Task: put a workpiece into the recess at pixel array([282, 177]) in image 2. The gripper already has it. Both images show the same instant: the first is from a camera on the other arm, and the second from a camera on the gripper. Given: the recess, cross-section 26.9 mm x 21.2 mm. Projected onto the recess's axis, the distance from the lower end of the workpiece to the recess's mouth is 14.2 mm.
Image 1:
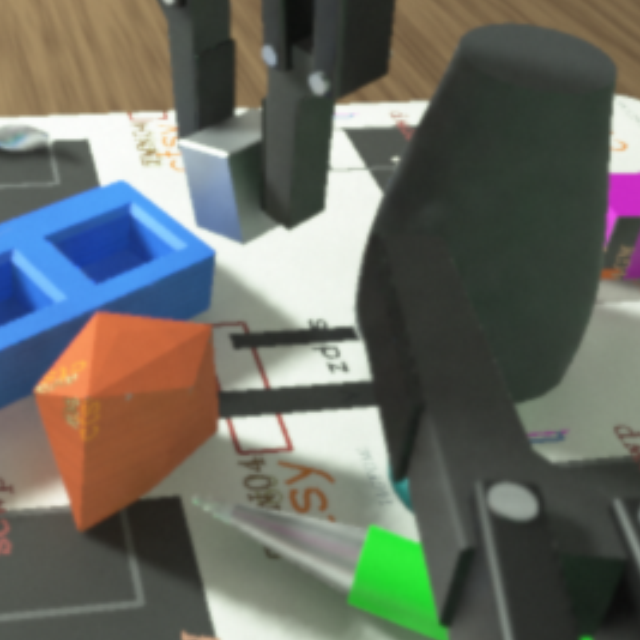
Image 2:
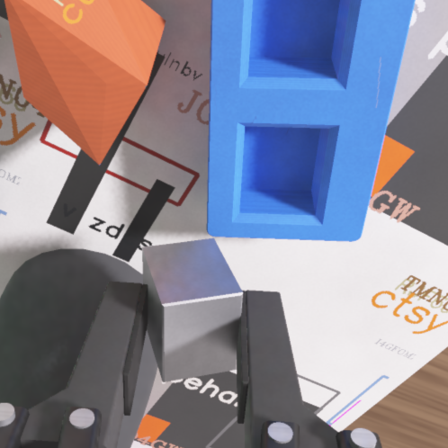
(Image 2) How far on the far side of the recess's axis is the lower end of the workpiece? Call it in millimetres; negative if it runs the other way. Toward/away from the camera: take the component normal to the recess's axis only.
24.5
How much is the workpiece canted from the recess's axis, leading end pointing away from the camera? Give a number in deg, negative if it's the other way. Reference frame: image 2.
5
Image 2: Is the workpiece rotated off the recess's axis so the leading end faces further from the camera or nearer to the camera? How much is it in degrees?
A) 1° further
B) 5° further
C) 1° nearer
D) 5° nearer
B
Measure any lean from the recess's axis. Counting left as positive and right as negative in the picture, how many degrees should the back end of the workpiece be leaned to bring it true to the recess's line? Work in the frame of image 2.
18°
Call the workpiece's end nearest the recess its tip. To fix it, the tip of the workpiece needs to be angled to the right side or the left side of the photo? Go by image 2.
It needs to be angled to the right side.
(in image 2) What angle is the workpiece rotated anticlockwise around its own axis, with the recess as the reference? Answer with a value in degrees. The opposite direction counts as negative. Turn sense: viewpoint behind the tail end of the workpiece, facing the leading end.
-2
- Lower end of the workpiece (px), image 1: (256, 218)
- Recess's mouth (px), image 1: (114, 241)
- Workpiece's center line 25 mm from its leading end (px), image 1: (239, 129)
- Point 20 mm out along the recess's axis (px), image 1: (118, 180)
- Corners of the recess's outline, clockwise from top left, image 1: (52, 238), (130, 207), (177, 244), (97, 279)
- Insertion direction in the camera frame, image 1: [-0.04, 0.84, 0.54]
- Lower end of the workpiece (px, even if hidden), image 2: (177, 279)
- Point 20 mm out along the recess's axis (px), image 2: (287, 222)
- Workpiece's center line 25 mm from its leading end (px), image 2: (201, 340)
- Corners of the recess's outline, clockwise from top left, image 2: (244, 130), (330, 132), (316, 219), (239, 217)
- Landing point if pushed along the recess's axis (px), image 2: (181, 247)
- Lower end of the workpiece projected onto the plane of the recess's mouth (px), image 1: (250, 261)
